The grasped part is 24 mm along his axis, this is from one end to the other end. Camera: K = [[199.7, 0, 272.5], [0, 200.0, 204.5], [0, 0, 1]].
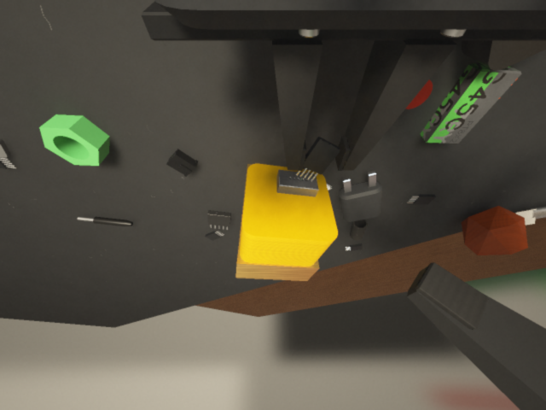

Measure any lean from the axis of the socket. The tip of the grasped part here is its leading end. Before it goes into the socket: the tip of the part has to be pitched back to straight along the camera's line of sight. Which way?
Away from the lens

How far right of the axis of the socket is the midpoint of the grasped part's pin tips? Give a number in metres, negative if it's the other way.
0.003

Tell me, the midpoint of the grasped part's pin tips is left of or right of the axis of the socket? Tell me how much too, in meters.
Right, 0.003 m

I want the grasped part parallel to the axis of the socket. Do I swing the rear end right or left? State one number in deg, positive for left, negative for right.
13.7

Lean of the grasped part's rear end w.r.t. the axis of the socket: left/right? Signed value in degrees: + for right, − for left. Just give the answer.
13.7
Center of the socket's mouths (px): (298, 179)
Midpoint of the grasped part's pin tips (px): (304, 178)
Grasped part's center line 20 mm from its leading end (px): (325, 149)
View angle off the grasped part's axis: 66.2°
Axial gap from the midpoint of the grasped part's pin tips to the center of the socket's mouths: 0.002 m
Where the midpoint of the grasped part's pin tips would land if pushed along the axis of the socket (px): (303, 180)
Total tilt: 21.0°
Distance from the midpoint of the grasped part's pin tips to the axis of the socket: 0.003 m
